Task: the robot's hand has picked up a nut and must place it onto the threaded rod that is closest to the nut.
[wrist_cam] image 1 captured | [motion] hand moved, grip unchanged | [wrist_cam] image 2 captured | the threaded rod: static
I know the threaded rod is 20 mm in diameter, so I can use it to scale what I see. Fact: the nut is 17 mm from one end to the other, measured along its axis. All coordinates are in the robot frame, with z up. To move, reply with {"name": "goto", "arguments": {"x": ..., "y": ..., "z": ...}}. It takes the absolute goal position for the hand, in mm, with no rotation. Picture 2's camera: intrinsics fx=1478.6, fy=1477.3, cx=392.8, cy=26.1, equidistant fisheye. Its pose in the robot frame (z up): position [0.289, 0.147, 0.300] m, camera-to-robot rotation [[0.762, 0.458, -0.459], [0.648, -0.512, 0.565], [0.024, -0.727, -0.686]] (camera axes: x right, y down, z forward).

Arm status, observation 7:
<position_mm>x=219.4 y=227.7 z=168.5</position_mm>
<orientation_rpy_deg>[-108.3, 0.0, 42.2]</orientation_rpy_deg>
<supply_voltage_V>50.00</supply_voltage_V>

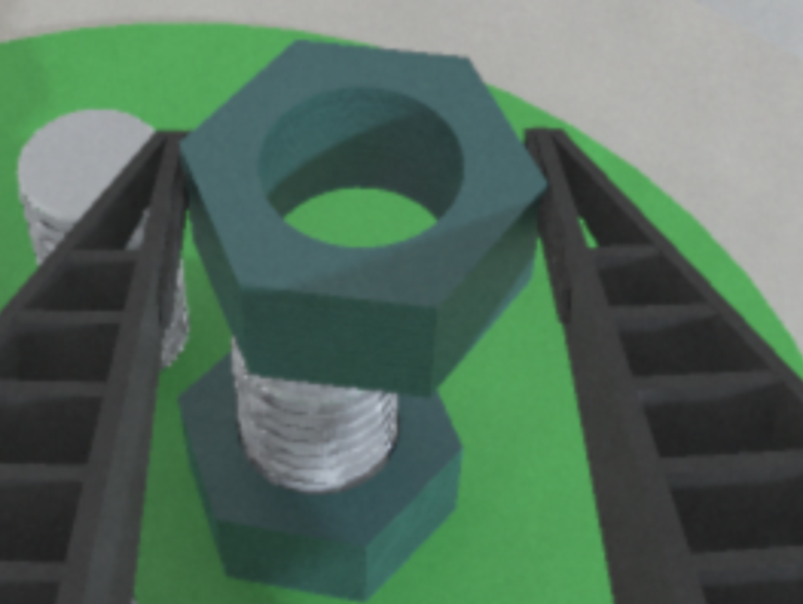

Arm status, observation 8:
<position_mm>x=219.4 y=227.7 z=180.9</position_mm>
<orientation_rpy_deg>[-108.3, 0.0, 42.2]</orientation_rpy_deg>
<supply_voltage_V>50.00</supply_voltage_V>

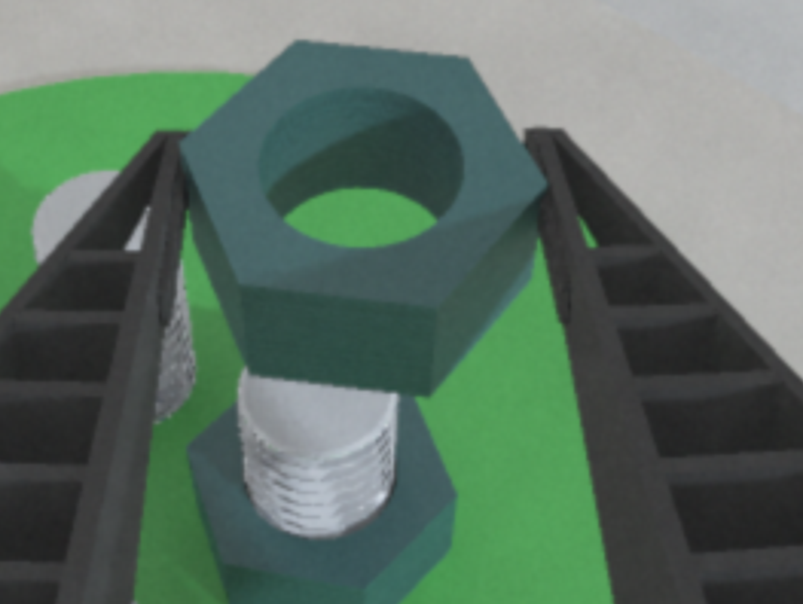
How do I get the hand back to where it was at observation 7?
{"name": "goto", "arguments": {"x": 219.4, "y": 227.7, "z": 168.5}}
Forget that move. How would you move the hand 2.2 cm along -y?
{"name": "goto", "arguments": {"x": 219.4, "y": 205.7, "z": 180.9}}
